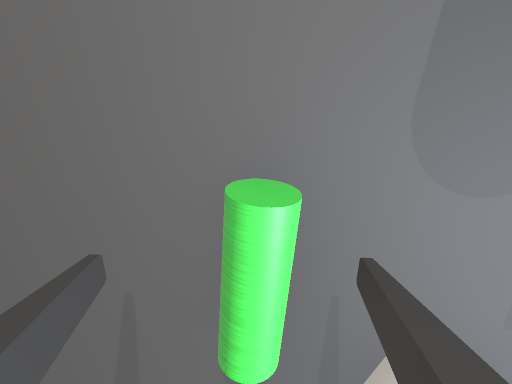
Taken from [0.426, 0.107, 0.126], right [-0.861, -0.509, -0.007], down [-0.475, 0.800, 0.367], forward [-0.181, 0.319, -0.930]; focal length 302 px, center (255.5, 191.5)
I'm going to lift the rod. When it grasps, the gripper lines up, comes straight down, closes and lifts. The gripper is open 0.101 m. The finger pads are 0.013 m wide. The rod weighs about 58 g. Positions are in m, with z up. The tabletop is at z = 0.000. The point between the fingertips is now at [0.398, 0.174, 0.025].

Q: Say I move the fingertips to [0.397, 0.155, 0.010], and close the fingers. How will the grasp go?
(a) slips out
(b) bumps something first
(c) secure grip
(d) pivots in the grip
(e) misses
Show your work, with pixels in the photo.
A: Open fingertips: [138, 213] and [376, 215]
Their height above the table: 0.010 m
Way in: clear.
The fingers overlap it by 0.020 m from their tips.
Width at the pads: 0.030 m
Once gripped, the pads press on it head-on.
Weight: about 58 g
Center of mass: [254, 283], 0.032 m horizontally from the middle of where it's gripped
The pads can hold that.
Answer: c

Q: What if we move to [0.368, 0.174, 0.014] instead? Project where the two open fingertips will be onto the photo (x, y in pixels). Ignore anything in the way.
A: [178, 280] and [403, 283]
